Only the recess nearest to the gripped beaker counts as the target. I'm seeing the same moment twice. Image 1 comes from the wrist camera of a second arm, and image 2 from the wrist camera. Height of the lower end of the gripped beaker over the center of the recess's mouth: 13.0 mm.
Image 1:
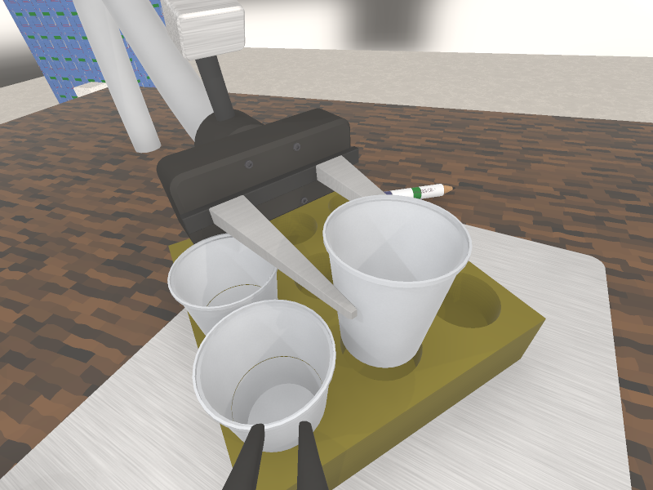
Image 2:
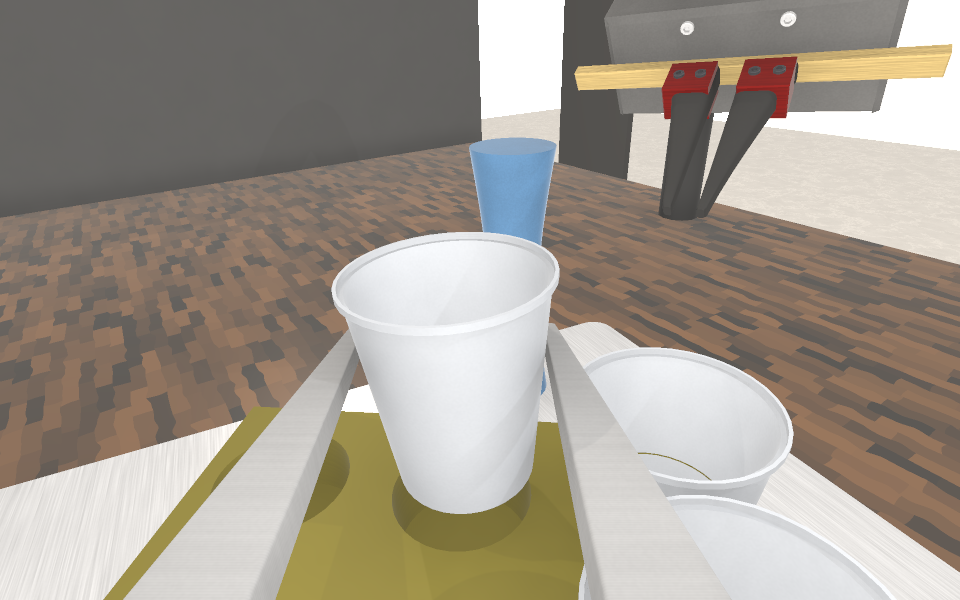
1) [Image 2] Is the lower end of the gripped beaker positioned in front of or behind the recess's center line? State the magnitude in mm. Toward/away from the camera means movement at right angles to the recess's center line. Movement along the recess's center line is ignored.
0.6 mm behind
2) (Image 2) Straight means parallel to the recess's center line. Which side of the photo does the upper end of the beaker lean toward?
The left.
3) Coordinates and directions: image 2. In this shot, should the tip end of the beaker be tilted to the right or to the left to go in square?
It should be tilted to the left.
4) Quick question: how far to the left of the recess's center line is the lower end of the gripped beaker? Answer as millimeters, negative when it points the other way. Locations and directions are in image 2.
-2.4
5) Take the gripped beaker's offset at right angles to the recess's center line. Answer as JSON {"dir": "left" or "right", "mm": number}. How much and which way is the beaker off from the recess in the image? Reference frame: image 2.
{"dir": "right", "mm": 2.4}
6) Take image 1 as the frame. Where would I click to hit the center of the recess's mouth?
(380, 341)
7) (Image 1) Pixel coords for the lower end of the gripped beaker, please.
(380, 331)
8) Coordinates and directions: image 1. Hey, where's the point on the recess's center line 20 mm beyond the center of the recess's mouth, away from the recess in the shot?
(383, 320)
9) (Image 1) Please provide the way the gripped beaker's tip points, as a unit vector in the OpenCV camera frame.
[0.01, 0.78, 0.63]
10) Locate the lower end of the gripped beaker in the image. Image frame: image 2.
(466, 459)
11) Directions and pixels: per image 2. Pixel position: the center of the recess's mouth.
(461, 490)
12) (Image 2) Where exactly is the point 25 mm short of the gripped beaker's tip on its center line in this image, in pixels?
(460, 398)
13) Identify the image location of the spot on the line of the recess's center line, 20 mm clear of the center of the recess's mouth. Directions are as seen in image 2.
(458, 445)
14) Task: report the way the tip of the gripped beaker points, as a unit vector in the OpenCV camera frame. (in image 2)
[0.07, 0.89, 0.46]
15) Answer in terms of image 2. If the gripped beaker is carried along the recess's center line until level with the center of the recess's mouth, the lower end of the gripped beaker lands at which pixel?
(468, 488)
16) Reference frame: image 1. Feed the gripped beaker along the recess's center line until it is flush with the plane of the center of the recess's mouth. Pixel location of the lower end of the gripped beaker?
(378, 344)
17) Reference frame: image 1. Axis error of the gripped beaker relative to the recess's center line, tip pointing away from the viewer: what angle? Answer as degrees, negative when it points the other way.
-2
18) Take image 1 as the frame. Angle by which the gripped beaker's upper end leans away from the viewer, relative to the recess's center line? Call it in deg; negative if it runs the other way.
2
